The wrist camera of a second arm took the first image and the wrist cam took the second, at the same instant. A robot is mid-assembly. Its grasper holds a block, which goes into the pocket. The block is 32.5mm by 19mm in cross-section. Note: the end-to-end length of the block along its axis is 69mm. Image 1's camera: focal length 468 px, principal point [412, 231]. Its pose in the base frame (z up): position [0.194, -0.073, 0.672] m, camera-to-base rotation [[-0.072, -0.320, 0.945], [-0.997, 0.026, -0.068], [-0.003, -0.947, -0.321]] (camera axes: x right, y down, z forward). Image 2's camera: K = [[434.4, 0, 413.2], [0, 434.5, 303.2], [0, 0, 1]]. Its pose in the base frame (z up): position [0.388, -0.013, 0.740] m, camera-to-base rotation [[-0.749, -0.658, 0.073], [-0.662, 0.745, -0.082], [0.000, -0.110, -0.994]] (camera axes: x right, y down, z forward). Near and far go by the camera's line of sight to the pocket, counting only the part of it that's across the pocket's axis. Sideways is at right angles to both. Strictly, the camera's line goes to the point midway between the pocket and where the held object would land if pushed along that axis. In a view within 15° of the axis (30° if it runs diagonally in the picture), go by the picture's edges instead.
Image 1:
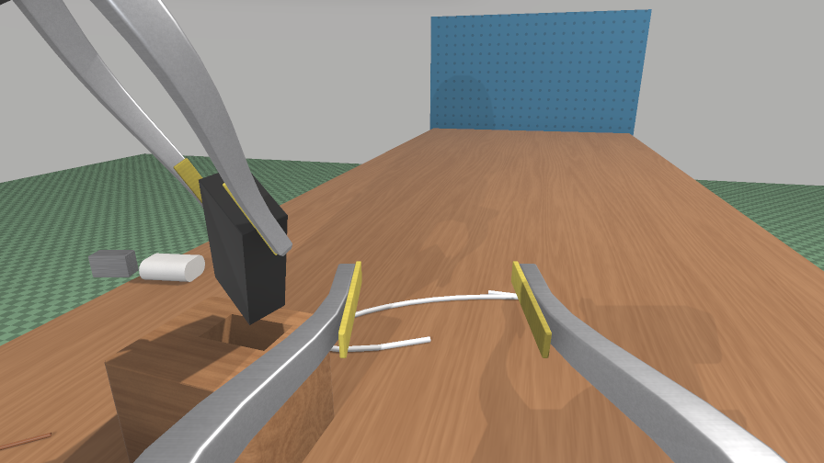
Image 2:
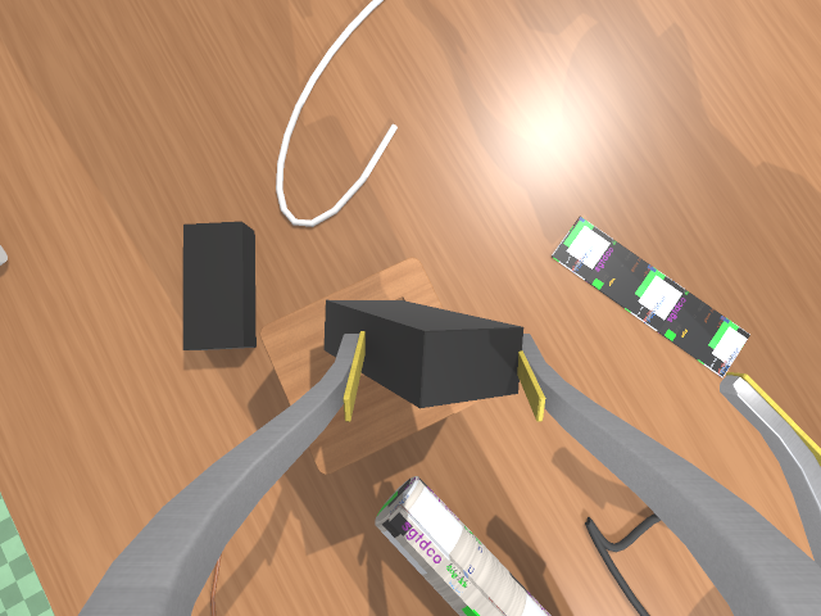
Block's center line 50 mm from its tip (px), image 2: [434, 350]

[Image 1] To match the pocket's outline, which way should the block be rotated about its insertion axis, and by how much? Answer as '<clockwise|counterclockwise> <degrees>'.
counterclockwise 25

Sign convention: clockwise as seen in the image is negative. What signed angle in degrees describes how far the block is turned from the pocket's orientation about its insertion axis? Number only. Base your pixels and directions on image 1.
-25
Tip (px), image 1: [249, 291]
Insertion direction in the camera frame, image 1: [0.00, 0.95, 0.32]
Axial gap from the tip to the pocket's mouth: 18.7 mm
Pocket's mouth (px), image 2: [375, 339]
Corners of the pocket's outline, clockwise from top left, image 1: [198, 336], [231, 314], [292, 325], [264, 350]

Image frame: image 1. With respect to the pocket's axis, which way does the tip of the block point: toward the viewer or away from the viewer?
Away

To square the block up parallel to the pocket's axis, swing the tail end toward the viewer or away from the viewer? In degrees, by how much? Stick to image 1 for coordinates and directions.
Away, 34 deg

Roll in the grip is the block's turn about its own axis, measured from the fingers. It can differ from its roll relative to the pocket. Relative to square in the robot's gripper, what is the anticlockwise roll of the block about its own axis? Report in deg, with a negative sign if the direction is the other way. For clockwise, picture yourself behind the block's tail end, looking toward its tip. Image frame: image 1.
-4
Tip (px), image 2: [364, 323]
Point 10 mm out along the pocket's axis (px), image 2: [373, 338]
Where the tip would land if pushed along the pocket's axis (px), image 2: [369, 326]

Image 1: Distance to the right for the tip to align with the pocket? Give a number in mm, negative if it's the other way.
-3.8

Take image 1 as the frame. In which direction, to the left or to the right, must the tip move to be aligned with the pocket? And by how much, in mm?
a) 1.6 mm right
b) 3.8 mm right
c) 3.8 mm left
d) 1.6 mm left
c
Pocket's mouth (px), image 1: [246, 331]
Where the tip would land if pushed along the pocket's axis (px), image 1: [254, 324]

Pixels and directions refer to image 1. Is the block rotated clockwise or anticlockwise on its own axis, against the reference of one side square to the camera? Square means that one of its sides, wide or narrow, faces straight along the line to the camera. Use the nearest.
Anticlockwise

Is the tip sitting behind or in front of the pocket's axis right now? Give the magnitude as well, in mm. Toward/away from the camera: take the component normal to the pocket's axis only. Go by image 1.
Behind, 5.0 mm

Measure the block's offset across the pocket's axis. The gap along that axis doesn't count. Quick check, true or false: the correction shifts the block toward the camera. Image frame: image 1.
True

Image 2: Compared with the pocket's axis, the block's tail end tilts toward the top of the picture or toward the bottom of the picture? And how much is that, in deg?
Down, 12 deg

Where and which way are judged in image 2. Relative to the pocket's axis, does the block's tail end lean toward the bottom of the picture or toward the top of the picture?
Down
